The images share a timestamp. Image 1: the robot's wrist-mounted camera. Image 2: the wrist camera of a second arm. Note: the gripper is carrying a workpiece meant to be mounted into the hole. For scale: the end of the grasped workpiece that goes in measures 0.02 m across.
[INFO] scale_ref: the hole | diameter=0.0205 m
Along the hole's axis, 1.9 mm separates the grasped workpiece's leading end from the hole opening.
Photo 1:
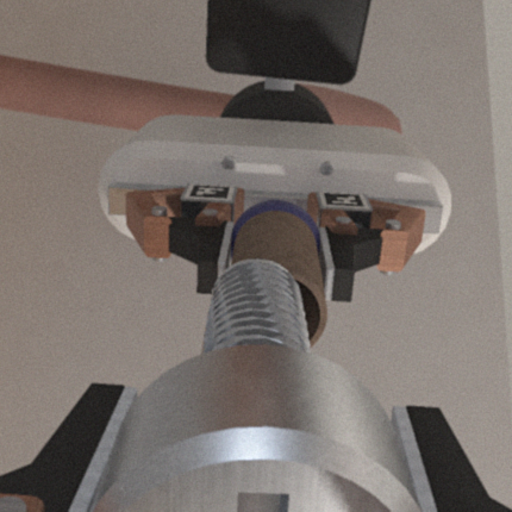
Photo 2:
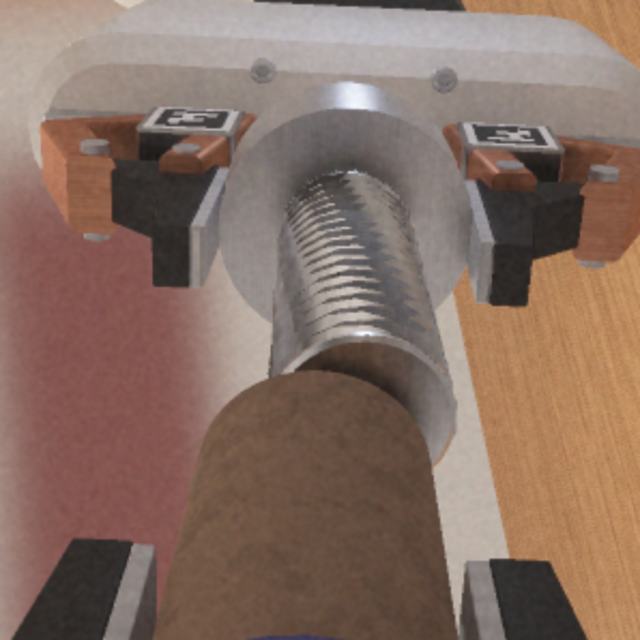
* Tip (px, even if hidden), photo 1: (255, 298)
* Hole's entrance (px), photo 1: (275, 316)
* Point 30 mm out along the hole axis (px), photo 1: (275, 401)
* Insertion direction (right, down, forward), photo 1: [0.01, -0.32, 0.95]
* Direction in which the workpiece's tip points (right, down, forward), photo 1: [-0.03, -0.28, 0.96]
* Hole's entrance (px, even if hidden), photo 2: (314, 474)
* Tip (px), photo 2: (362, 421)
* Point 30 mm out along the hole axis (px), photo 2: (320, 348)
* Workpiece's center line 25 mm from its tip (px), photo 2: (353, 313)
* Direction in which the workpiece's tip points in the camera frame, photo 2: [0.01, 0.36, -0.93]
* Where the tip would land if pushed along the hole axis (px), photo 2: (362, 430)
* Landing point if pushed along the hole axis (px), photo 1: (256, 294)

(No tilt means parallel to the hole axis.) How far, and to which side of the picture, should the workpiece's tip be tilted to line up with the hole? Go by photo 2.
2° to the left

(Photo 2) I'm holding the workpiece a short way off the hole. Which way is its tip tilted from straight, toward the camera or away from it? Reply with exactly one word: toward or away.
away

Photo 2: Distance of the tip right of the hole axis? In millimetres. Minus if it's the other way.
+5

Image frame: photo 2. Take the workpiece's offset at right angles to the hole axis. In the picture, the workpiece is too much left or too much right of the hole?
Too much right

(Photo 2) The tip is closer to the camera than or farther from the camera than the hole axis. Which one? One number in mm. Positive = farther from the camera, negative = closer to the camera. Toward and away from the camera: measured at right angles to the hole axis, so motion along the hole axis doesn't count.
-5

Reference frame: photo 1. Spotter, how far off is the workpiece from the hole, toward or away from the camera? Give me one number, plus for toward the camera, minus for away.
+5 mm

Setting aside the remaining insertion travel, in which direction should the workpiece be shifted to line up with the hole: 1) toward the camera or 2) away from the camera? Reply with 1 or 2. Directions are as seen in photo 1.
2

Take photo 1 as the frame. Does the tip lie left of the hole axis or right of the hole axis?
Left

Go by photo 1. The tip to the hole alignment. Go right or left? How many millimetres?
4 mm right
